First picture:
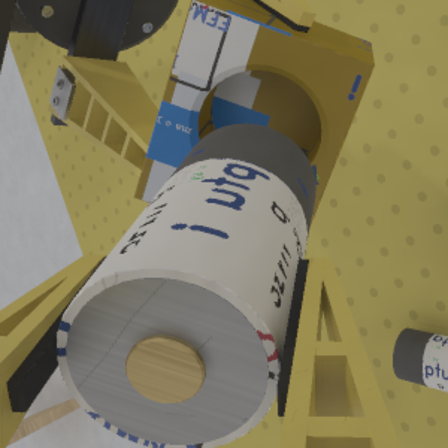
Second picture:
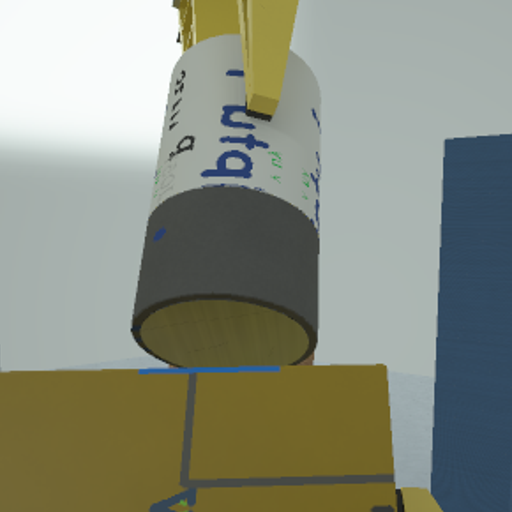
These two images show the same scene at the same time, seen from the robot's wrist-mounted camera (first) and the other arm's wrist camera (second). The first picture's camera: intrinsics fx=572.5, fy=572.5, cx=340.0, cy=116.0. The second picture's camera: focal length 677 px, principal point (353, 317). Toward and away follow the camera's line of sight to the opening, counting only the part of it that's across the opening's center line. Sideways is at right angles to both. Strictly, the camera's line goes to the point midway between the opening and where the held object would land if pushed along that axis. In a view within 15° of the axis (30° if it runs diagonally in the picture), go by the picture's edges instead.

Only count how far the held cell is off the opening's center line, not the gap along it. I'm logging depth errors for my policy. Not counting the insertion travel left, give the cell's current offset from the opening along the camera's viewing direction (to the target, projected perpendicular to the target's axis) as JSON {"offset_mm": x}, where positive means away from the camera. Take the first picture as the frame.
{"offset_mm": 6.2}
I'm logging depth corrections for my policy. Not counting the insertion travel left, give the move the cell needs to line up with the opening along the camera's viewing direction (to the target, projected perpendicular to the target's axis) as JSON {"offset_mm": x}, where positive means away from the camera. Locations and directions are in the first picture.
{"offset_mm": -6.2}
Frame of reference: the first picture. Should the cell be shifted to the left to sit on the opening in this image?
Yes
